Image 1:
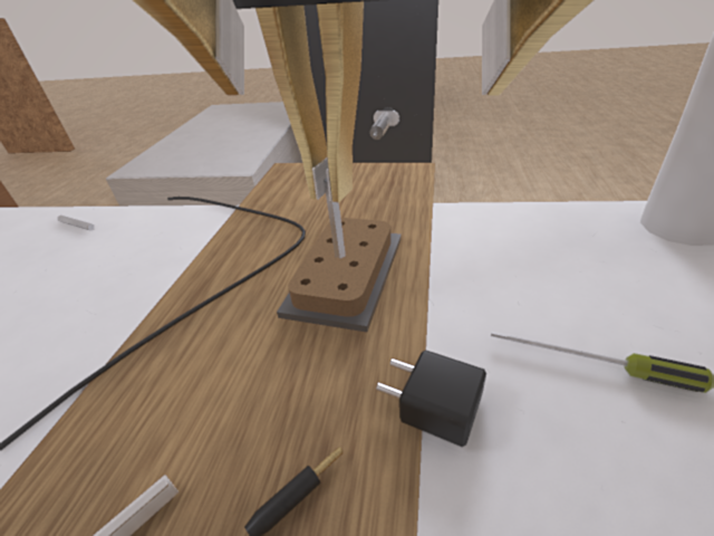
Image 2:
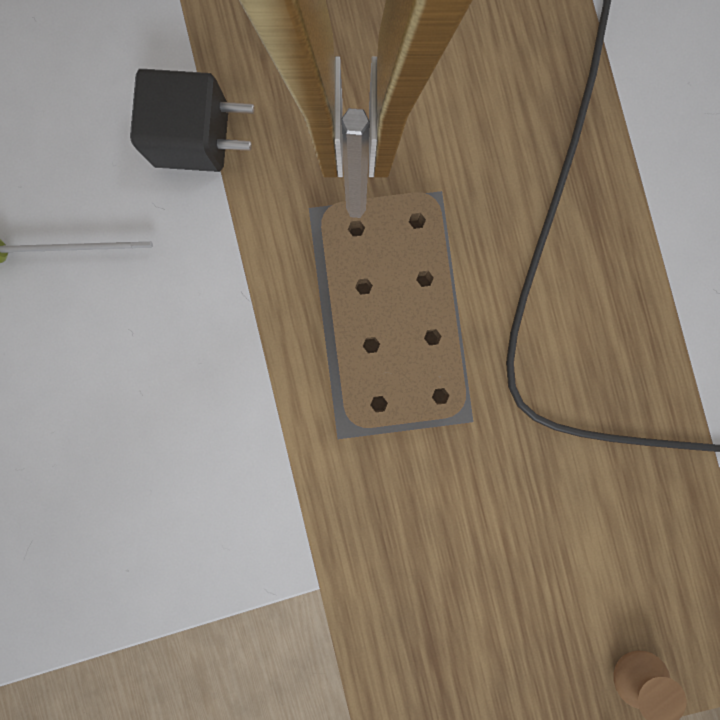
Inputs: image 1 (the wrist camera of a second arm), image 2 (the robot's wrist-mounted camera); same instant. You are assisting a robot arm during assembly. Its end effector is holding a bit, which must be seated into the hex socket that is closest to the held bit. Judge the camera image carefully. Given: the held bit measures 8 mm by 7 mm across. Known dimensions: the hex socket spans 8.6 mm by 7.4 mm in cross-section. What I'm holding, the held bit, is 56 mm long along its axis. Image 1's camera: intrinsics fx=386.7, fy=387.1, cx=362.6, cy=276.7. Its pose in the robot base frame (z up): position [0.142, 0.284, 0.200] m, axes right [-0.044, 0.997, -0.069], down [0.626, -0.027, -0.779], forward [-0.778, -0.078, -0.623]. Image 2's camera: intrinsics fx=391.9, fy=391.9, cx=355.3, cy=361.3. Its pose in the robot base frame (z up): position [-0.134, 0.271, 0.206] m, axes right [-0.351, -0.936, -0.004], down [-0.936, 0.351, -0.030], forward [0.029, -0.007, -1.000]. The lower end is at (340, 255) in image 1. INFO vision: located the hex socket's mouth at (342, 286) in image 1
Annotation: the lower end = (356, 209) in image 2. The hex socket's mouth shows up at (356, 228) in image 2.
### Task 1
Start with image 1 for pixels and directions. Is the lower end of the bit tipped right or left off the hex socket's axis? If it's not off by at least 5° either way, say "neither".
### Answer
neither
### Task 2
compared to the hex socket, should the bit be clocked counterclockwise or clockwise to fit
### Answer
counterclockwise
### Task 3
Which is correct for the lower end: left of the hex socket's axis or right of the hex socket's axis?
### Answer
right
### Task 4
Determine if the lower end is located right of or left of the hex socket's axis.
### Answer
right
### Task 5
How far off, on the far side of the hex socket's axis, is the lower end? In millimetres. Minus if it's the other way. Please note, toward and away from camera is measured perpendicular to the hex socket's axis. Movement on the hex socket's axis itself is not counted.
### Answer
2
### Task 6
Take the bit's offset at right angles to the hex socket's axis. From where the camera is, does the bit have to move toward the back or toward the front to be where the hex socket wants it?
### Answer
front
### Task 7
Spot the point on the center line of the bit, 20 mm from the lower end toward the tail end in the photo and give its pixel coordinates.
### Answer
(336, 230)
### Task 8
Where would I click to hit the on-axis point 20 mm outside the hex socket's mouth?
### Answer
(339, 264)
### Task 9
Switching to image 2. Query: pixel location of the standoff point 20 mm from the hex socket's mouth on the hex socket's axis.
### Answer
(356, 211)
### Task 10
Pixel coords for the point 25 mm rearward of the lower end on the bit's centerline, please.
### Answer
(355, 178)
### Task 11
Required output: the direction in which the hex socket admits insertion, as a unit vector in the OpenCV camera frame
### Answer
[0.00, 0.03, 1.00]
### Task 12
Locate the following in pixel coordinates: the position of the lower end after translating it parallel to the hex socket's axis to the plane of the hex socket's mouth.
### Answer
(356, 232)
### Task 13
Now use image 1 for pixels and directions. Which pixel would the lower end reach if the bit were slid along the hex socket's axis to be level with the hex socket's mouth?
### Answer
(344, 285)
